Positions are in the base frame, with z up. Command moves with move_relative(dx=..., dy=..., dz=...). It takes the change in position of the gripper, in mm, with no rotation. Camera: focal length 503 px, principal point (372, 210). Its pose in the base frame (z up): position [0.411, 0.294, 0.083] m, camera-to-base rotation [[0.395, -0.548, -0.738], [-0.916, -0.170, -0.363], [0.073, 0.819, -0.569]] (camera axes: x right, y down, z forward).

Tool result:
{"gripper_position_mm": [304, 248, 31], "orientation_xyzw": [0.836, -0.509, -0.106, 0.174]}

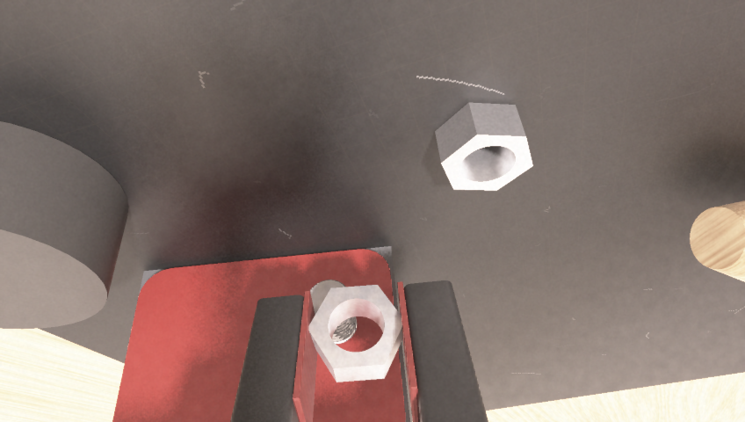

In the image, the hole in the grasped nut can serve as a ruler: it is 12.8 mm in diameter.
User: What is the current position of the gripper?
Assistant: [304, 248, 31]
